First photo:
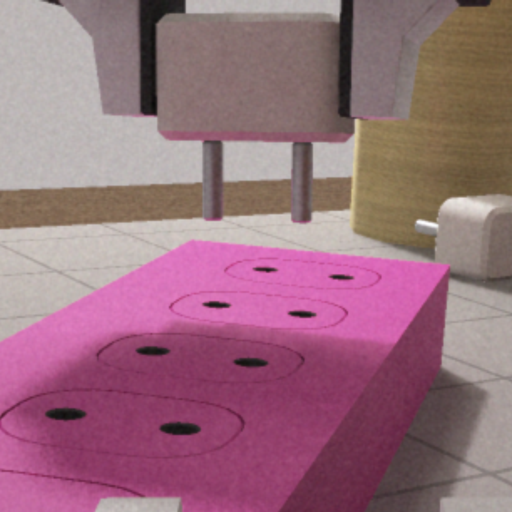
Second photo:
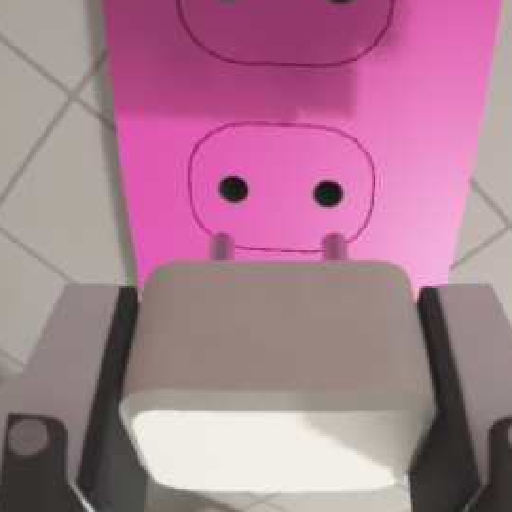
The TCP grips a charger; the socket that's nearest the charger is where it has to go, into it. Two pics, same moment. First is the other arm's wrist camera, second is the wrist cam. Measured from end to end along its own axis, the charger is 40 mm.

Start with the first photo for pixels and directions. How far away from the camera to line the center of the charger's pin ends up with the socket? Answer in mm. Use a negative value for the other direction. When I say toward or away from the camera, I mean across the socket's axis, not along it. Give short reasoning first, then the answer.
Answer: The first photo: tip at (256, 221), socket at (259, 309)
The second photo: tip at (278, 240), socket at (280, 191)
Let g be the gap along the axis, d the offset away from the first photo's camera, and s the offset to the right in the first photo
s ≈ -1.3 mm
In the first photo it looks 18.2 mm out along the axis: 0.97 g + 0.23 d = 18.2
In the second photo it looks 8.2 mm out along the axis: 0.53 g + 0.8 d + 0.28 s = 8.2
Solving: g = 19.2 mm, d = -2.0 mm
Final answer: 2.0
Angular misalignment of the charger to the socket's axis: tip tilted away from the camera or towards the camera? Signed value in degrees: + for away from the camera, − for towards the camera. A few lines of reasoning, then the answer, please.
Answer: If it were straight, the charger would be seen about 80° from end-on
It's seen about 87° from end-on
Its rear end leans 87 - 80 = 7° away from the camera, so its tip points towards the camera
Final answer: -7
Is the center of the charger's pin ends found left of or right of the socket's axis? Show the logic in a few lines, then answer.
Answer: Tip at (256, 221), socket at (259, 309)
Gap along the axis ≈ 19.2 mm
Pushed straight in, it lands at (253, 311)
Its miss has a component of 6.0 px left
Scale that way ≈ 4.68 px/mm
Offset = 6.0 / 4.68 = 1.3 mm
Final answer: Left
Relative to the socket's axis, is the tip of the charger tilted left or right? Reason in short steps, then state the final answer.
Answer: Tip at (256, 221)
30 mm back along its center line: (257, 72)
If it were straight, that would be at (263, 72)
The difference has a component of 5.7 px left
At about 4.95 px/mm, that's 5.7 / 4.95 = 1.2 mm
Its rear end leans asin(1.2 / 30) = 2° that way, so its tip points right
Final answer: Right
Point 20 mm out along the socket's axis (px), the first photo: (263, 216)
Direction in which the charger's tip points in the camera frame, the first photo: [-0.01, 0.98, 0.22]
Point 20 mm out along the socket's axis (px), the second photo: (273, 252)
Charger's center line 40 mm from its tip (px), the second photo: (278, 454)
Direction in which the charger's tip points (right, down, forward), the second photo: [0.00, -0.66, 0.75]
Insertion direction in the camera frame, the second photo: [0.07, -0.58, 0.81]
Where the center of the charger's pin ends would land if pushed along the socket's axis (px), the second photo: (284, 182)
